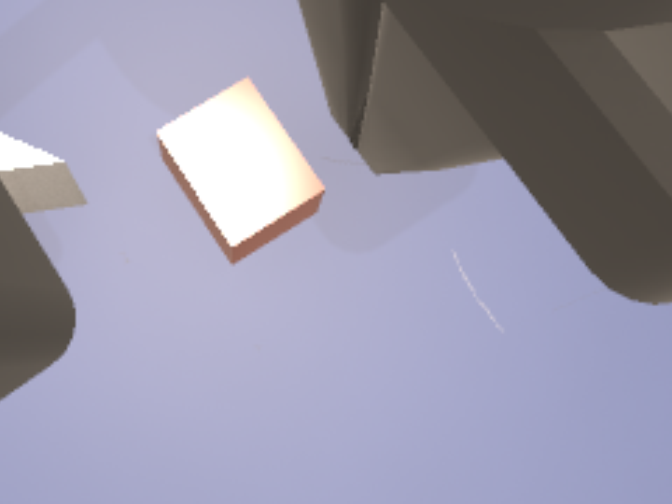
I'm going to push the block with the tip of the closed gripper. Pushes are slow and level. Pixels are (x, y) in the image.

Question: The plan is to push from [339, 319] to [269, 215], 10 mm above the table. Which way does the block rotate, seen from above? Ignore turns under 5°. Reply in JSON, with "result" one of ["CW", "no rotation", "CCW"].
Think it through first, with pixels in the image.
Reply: In the image, it goes mostly up.
The center of mass is at [239, 173].
The push's line passes through the center of mass.
Pushing up, through the center of mass, slides it with almost no turn.
Answer: {"result": "no rotation"}
